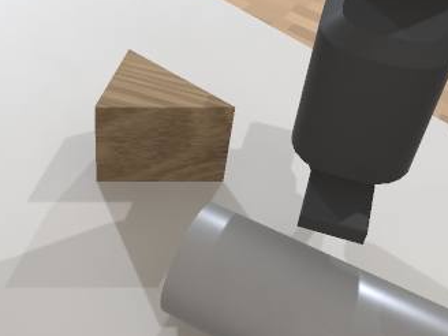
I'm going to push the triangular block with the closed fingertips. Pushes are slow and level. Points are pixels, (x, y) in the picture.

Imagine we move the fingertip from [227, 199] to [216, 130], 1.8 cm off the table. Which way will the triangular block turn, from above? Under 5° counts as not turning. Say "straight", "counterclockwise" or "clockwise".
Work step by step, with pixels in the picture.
In the picture, it goes mostly up.
The center of mass is at [150, 125]. Projected to the push's height, it's at [150, 131].
The push's line passes right of the center of mass.
Pushing up, right of the center of mass, turns it counterclockwise.
Answer: counterclockwise
